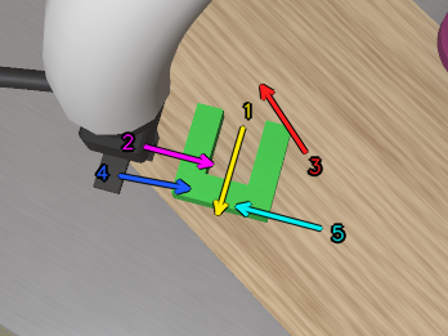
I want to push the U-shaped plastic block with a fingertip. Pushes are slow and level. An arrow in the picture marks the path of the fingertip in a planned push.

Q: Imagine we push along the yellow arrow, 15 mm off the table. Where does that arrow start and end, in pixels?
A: From [243, 128] to [217, 213]

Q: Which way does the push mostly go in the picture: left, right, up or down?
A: down

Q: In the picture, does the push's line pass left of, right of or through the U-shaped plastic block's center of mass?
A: Through it

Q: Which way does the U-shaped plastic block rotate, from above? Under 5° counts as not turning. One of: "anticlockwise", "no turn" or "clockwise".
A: no turn
